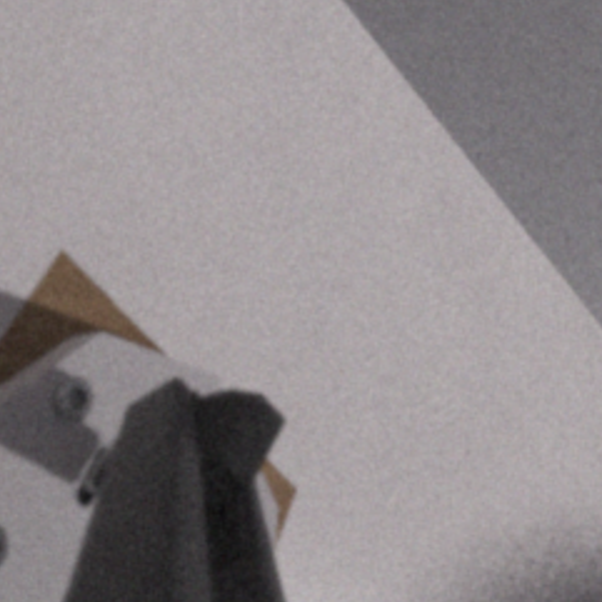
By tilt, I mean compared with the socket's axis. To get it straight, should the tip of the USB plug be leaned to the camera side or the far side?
Lean it 6° to the camera side.

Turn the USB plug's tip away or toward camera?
toward

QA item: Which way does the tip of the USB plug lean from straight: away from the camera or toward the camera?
The tip leans 6° away from the camera.

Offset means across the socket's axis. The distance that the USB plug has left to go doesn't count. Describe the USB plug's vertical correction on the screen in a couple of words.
Move it down

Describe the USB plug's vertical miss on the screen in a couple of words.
Too far up

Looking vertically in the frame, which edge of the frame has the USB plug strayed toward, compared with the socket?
The top edge

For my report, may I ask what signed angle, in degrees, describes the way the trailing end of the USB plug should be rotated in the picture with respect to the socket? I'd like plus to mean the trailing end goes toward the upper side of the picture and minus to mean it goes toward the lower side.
-4°

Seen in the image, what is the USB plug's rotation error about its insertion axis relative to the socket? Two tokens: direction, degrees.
clockwise 6

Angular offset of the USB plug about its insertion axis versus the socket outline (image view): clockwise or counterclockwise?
clockwise

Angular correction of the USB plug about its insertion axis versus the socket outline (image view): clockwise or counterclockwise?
counterclockwise
